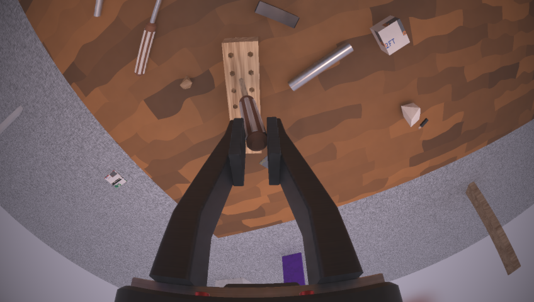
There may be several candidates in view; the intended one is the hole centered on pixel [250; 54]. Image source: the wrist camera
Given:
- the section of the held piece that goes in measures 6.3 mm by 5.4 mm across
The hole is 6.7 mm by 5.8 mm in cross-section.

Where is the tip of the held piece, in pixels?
(241, 80)
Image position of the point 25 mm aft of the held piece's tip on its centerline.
(242, 86)
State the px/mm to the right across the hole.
0.9
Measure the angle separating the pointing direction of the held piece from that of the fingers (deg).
10
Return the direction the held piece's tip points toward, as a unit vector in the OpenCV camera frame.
[-0.17, -0.54, 0.82]
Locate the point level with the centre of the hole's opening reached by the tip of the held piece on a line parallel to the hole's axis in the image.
(241, 80)
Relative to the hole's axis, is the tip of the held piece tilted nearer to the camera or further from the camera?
further
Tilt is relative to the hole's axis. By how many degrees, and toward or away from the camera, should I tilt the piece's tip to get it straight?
8 degrees, toward the camera.
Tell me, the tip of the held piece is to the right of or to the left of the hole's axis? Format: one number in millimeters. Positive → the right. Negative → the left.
-6
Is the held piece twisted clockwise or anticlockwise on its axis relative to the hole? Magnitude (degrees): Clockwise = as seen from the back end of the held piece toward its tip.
Unclear from this view: somewhere between 34° clockwise and 10° anticlockwise. I'd look again from closer, or from another side.
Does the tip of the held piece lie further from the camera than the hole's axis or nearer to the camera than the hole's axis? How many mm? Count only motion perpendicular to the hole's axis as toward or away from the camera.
33 mm further
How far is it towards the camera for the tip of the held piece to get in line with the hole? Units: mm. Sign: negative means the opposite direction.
33
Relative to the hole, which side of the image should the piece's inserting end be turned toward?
Right
